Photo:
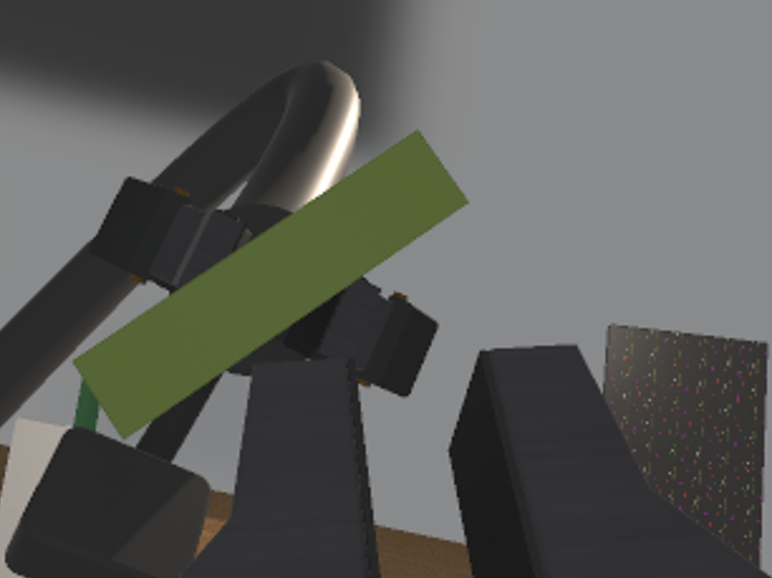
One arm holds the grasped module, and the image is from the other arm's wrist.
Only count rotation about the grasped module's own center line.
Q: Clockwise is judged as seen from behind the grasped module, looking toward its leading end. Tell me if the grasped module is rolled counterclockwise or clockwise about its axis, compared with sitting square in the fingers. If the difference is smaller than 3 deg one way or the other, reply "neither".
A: Counterclockwise
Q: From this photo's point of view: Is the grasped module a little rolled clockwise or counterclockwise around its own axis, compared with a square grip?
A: Clockwise
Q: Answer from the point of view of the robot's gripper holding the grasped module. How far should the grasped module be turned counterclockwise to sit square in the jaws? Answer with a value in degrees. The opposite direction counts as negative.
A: -31
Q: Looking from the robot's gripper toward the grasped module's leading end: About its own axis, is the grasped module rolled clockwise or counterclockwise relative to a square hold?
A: Counterclockwise
